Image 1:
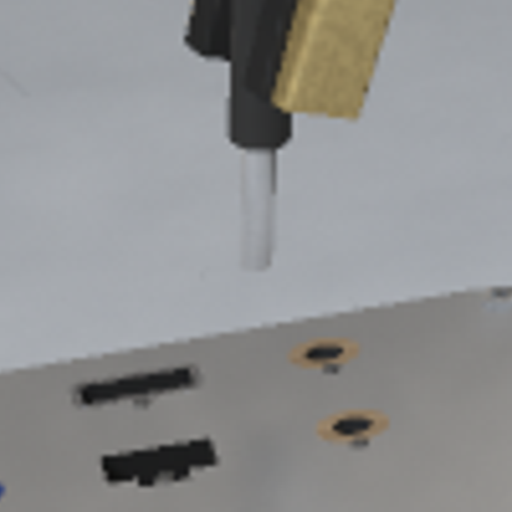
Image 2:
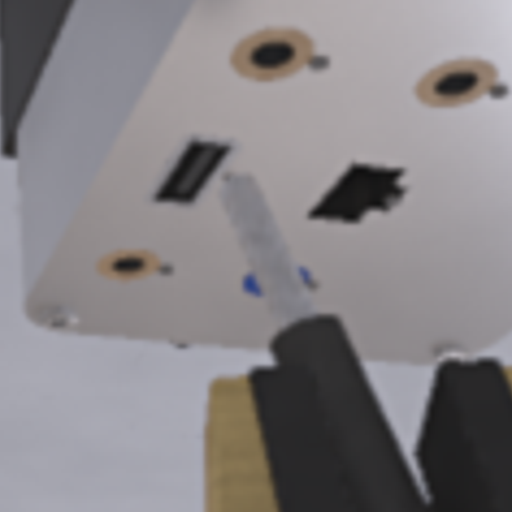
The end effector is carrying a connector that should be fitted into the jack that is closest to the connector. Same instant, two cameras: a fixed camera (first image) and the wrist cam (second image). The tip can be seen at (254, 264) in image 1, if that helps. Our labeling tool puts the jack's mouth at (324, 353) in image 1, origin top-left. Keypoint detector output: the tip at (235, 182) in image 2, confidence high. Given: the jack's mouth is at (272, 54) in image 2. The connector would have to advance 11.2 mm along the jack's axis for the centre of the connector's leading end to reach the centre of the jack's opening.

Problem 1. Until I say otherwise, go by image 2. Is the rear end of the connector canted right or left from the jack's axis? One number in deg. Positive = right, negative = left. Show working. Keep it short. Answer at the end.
Tip at (235, 182)
30 mm back along its center line: (356, 448)
If it were straight, that would be at (270, 466)
The difference has a component of 87.9 px right
At about 11.55 px/mm, that's 87.9 / 11.55 = 7.6 mm
Its rear end leans asin(7.6 / 30) = 15° that way, so its tip points left
Answer: 15

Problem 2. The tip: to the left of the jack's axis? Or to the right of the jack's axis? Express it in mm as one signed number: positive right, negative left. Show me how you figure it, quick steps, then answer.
Tip at (235, 182), jack at (272, 54)
Gap along the axis ≈ 11.2 mm
Pushed straight in, it lands at (223, 90)
Its miss has a component of 52.9 px left
Scale that way ≈ 10.14 px/mm
Offset = 52.9 / 10.14 = 5.2 mm
Answer: -5.2

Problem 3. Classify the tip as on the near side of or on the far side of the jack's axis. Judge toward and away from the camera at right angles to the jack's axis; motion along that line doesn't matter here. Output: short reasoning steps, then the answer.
Image 2: tip at (235, 182), jack at (272, 54)
Image 1: tip at (254, 264), jack at (324, 353)
Let g be the gap along the axis, d the offset away from image 2's camera, and s the offset to the right in image 2
s ≈ -5.2 mm
In image 2 it looks 11.6 mm out along the axis: 0.79 g + 0.61 d + 0.02 s = 11.6
In image 1 it looks 11.0 mm out along the axis: 0.91 g - 0.23 d - 0.34 s = 11.0
Solving: g = 11.3 mm, d = 4.6 mm
Answer: far side
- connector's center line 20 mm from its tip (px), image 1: (260, 119)
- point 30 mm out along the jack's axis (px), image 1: (295, 111)
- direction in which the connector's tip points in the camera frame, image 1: [-0.10, 0.87, 0.48]
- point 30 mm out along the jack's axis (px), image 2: (311, 324)
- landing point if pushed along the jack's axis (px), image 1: (265, 354)
